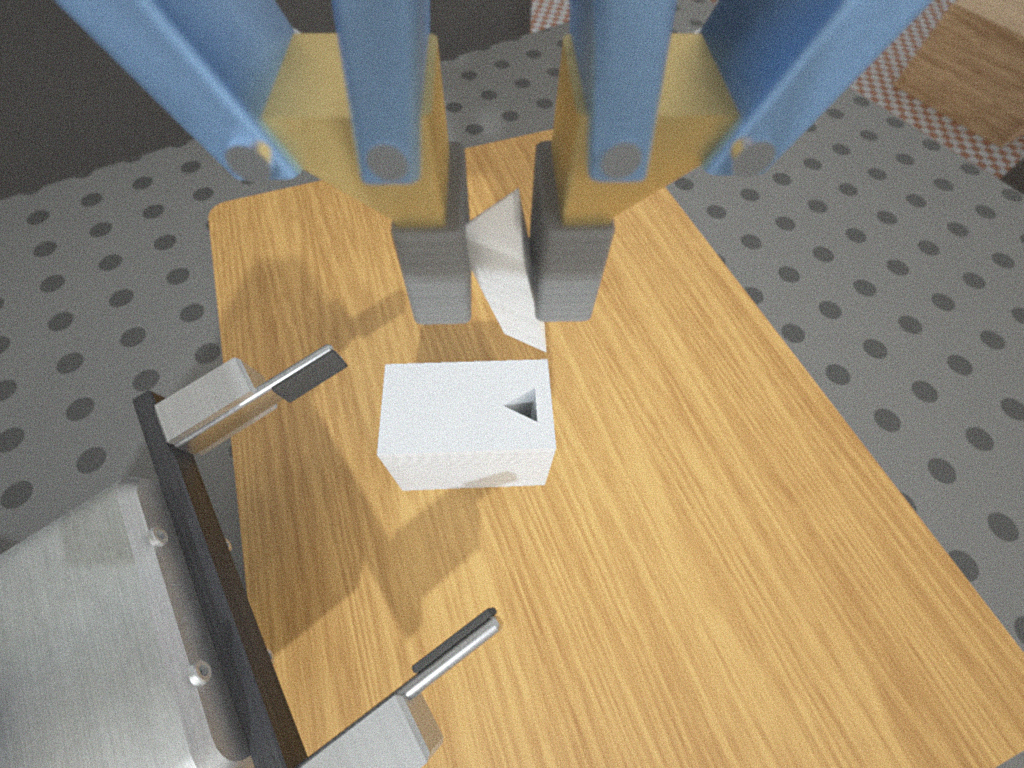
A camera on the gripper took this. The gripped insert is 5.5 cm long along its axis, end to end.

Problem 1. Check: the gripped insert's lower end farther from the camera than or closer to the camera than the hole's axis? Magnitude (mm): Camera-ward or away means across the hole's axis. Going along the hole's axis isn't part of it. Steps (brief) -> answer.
Tip at (531, 331), hole at (525, 405)
Gap along the axis ≈ 36.7 mm
Pushed straight in, it lands at (524, 394)
Its miss has a component of 10.7 px farther from the camera
Scale that way ≈ 2.69 px/mm
Offset = 10.7 / 2.69 = 4.0 mm
Answer: Farther, 4.0 mm
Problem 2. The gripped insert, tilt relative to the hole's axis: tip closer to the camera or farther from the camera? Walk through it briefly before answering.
Tip at (531, 331)
50 mm back along its center line: (501, 239)
If it were straight, that would be at (549, 162)
The difference has a component of 66.3 px closer to the camera
At about 4.26 px/mm, that's 66.3 / 4.26 = 15.6 mm
Its tail end leans asin(15.6 / 50) = 18° that way, so its tip points farther from the camera
Answer: Farther
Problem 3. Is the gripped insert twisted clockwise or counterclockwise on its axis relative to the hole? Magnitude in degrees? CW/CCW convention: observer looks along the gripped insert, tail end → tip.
Clockwise, 1 deg
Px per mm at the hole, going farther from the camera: 2.7
